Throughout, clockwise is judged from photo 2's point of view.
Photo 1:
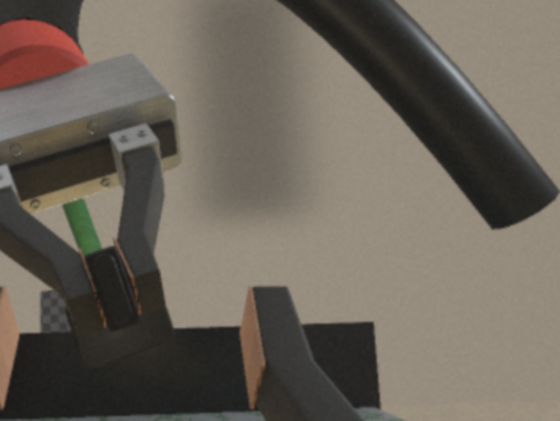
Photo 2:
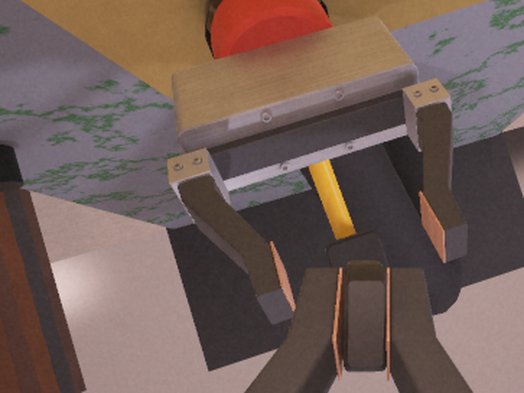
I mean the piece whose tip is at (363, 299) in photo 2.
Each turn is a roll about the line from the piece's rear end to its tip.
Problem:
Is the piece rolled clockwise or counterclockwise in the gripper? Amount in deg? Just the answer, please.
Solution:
0°
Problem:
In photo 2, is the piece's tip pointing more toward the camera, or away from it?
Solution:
Away
